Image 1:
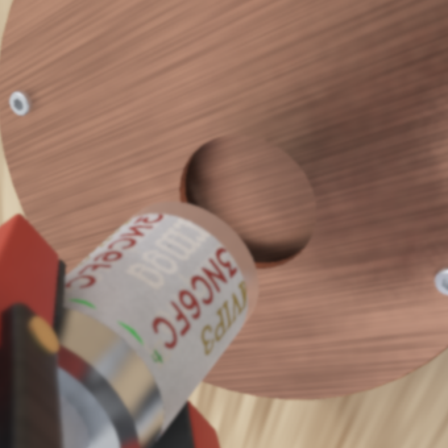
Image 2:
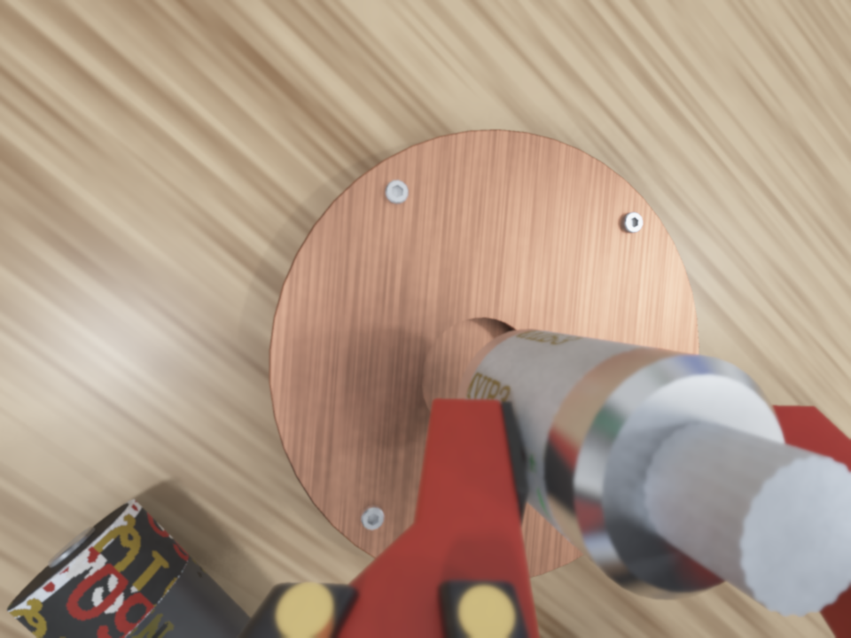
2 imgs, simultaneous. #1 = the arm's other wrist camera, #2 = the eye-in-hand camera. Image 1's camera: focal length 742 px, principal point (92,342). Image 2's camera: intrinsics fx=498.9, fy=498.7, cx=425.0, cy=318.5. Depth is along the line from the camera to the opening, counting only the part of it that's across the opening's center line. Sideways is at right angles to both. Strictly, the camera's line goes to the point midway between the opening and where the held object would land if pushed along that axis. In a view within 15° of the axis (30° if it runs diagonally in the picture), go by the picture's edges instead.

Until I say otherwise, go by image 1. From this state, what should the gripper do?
It's lined up and straight, so guide it straight in.
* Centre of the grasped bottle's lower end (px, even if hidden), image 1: (191,266)
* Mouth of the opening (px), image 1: (244,205)
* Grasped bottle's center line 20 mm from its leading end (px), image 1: (136,325)
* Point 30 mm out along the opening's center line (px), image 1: (176,279)
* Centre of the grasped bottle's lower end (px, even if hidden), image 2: (521,399)
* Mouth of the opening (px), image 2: (481,378)
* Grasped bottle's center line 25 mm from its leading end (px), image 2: (593,433)
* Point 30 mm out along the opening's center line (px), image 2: (536,404)
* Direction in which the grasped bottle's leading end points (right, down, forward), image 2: [-0.24, -0.05, 0.97]
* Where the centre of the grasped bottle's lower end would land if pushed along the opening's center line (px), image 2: (479,378)
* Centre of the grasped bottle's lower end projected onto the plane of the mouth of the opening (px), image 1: (245,207)
